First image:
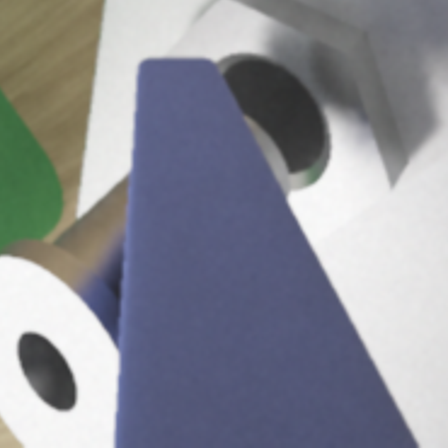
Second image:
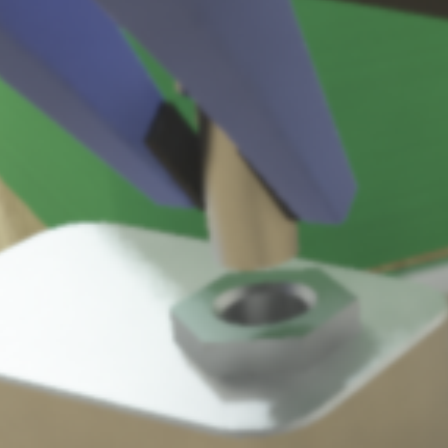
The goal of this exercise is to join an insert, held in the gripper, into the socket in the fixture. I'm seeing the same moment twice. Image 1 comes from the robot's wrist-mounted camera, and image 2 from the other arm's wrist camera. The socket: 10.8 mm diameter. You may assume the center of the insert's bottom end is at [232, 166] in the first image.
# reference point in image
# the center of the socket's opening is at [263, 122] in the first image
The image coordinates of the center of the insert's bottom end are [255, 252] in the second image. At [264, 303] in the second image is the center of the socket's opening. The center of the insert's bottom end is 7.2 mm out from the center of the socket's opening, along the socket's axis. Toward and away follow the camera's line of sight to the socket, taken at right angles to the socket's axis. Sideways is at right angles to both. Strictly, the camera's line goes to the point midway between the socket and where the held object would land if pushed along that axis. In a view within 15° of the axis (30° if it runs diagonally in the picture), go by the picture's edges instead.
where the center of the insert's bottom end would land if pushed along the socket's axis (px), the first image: [270, 124]
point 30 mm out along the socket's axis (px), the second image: [239, 74]
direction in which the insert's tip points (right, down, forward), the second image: [0.01, 0.93, 0.36]
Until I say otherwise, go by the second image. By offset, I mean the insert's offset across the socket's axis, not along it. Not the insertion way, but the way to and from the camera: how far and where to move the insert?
0.6 mm farther from the camera
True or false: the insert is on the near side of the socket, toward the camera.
True
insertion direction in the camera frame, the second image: [0.01, 0.93, 0.36]
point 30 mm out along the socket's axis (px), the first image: [50, 353]
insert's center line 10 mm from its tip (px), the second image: [247, 177]
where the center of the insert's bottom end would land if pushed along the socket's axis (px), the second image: [261, 305]
